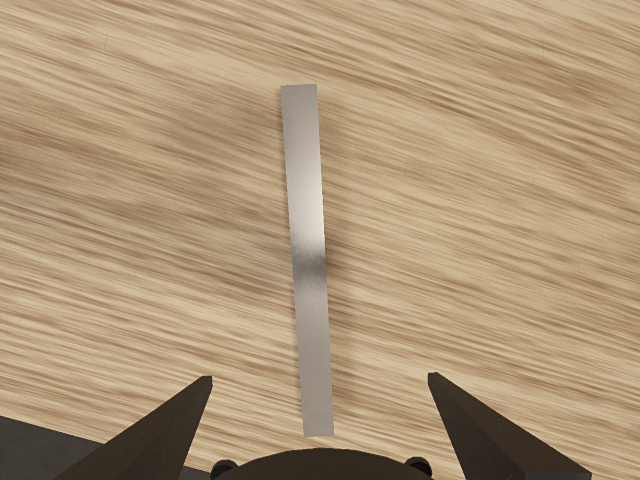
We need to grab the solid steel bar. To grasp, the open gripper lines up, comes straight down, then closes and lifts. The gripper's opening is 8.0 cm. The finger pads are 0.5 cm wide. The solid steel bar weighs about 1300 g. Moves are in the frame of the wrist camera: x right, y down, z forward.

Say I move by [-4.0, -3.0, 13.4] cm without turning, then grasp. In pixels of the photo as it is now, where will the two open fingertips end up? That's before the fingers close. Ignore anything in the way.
[215, 269] and [320, 267]

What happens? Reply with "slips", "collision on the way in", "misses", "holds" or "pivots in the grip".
collision on the way in

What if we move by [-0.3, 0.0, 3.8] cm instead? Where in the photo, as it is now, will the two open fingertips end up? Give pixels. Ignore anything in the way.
[230, 348] and [396, 345]
